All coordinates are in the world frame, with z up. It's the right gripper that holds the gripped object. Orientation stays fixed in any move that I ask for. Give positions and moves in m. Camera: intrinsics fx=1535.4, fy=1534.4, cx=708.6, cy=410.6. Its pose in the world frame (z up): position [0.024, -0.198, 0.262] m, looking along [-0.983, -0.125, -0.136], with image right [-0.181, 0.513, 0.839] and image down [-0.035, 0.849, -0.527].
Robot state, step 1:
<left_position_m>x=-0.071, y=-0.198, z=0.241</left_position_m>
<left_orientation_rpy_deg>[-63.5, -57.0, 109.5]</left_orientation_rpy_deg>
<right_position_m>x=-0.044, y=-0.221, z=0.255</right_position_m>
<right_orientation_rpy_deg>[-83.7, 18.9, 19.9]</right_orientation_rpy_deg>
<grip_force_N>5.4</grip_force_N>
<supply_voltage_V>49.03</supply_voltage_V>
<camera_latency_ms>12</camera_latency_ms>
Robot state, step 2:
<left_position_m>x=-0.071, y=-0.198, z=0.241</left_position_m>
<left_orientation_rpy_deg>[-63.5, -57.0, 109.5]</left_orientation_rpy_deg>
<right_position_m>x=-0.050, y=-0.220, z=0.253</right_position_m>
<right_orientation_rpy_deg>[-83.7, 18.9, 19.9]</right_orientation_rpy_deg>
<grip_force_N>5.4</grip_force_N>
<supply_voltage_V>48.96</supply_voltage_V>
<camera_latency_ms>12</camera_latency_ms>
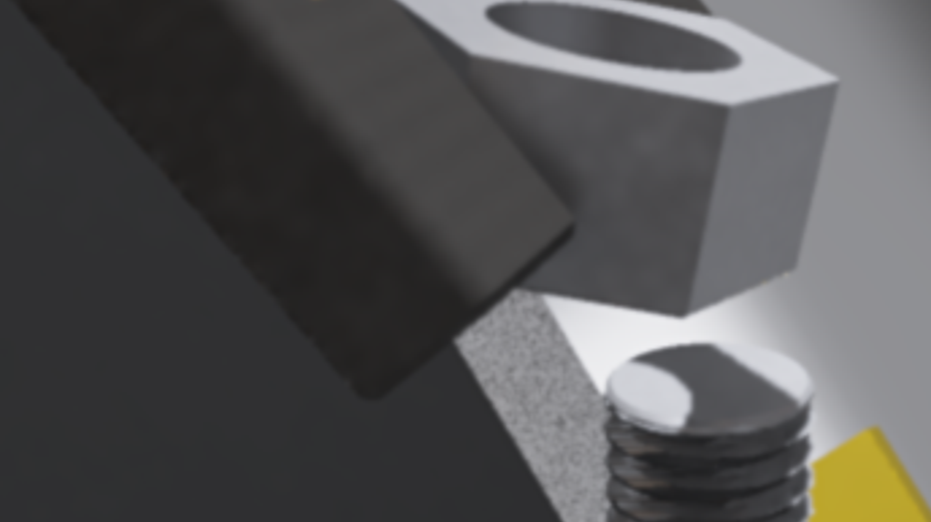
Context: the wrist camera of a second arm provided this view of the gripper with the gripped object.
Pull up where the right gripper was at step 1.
x=-0.044, y=-0.221, z=0.255

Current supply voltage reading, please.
48.96 V

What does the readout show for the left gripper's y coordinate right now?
-0.198

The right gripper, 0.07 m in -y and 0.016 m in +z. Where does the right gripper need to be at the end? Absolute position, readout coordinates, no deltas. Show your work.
Now at x=-0.050, y=-0.220, z=0.253
Move by x=0.000, y=-0.070, z=0.016
x: -0.050 + 0.000 = -0.050
y: -0.220 - 0.070 = -0.290
z: 0.253 + 0.016 = 0.269
Answer: x=-0.050, y=-0.290, z=0.269

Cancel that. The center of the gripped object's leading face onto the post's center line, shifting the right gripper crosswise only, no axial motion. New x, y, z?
x=-0.054, y=-0.218, z=0.259
